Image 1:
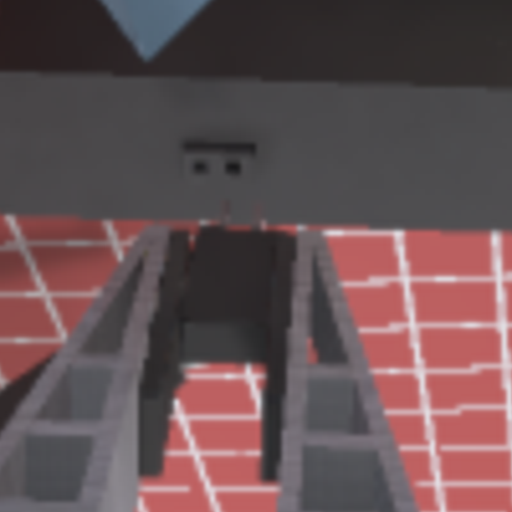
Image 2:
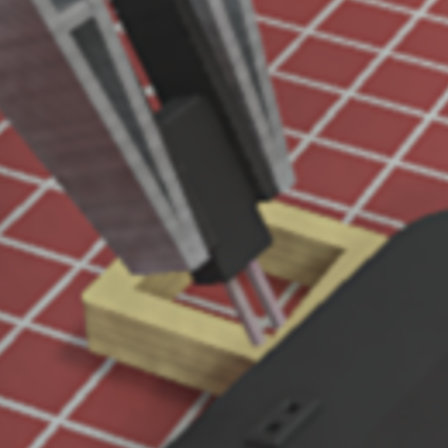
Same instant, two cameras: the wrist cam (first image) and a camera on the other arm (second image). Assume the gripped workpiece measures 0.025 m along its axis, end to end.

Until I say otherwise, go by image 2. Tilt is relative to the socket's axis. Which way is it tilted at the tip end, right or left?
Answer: right
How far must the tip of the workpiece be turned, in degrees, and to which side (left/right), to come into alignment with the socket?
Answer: 9 degrees, left
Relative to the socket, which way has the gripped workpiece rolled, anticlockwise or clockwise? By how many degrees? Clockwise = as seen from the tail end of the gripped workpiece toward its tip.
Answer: Hard to tell from this view: somewhere between 16 degrees clockwise and 16 degrees anticlockwise. I'd look again from closer, or from another side.
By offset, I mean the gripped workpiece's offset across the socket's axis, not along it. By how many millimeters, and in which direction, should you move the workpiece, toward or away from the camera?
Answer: 3.5 mm toward the camera
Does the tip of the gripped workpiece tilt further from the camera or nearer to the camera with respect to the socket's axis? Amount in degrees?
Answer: Nearer, 9 degrees
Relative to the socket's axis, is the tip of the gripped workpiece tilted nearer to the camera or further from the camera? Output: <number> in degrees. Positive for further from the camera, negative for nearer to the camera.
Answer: -9
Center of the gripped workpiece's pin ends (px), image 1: (242, 205)
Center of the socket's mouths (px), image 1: (216, 167)
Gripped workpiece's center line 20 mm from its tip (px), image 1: (228, 314)
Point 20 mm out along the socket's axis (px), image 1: (201, 303)
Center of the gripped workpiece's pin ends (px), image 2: (269, 334)
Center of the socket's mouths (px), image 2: (281, 416)
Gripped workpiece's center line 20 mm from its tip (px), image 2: (184, 158)
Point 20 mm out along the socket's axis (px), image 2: (232, 246)
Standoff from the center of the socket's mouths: 7.6 mm
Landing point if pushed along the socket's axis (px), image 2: (287, 395)
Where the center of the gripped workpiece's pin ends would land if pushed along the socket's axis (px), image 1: (247, 157)
